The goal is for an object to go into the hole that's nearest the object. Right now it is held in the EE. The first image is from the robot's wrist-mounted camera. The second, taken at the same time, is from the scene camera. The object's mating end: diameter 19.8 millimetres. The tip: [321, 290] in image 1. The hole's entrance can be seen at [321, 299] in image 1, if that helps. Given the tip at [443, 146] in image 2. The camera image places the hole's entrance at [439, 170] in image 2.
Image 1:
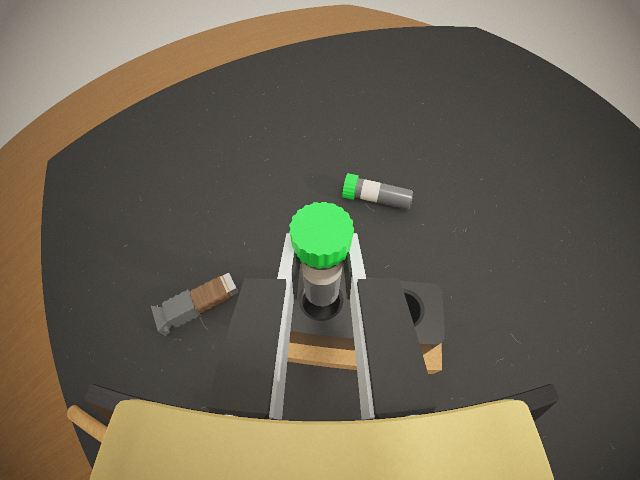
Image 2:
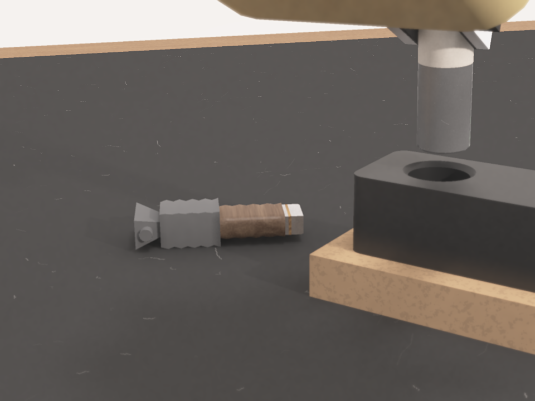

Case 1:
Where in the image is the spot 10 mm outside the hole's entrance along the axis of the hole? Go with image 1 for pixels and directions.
[321, 293]
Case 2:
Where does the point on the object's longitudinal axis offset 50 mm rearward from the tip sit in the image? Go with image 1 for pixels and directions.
[321, 248]
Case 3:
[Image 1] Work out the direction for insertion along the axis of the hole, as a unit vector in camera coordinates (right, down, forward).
[0.00, 0.55, 0.83]
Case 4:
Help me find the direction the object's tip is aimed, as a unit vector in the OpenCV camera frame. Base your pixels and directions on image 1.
[0.00, 0.51, 0.86]
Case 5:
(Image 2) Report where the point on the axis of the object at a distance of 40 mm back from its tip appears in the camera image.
[445, 41]
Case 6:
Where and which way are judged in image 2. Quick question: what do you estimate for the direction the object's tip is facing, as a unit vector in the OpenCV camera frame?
[0.04, 0.93, 0.37]
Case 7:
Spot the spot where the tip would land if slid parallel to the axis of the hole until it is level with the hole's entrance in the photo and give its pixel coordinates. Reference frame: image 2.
[441, 169]
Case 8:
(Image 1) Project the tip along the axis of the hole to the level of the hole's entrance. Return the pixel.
[321, 296]
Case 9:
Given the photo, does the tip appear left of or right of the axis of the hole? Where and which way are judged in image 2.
Right
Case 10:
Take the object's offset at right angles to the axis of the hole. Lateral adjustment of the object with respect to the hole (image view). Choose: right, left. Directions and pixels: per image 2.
Left
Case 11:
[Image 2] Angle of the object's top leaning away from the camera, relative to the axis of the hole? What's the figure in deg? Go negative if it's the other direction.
-3
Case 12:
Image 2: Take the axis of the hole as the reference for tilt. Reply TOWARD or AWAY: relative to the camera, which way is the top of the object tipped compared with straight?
TOWARD
